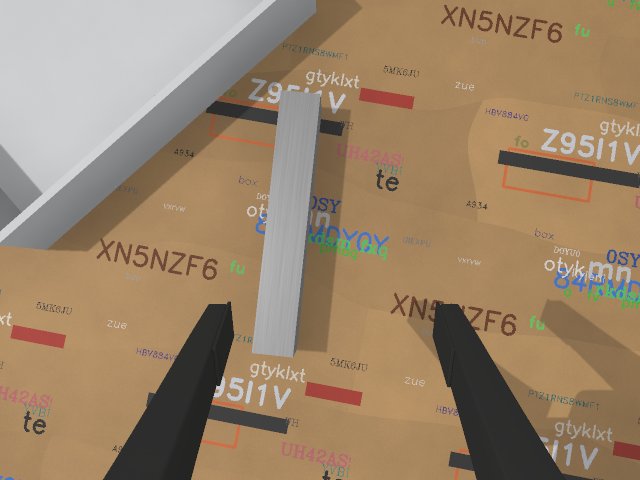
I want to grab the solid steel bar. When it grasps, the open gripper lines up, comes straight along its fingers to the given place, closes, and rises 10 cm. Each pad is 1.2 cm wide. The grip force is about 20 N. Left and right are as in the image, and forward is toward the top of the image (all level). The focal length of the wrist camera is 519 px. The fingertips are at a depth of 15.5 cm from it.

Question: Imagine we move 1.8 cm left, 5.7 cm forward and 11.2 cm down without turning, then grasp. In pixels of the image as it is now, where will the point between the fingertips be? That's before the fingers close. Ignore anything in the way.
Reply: [298, 191]

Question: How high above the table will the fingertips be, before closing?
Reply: 0.9 cm

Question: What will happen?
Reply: It's held firmly, and lifts cleanly.

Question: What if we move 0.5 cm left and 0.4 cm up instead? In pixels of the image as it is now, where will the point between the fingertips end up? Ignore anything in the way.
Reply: [315, 320]

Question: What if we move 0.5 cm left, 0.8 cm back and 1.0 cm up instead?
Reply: [314, 351]

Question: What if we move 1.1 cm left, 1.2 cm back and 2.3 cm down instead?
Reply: [300, 350]

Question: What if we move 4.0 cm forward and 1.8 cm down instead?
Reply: [332, 195]
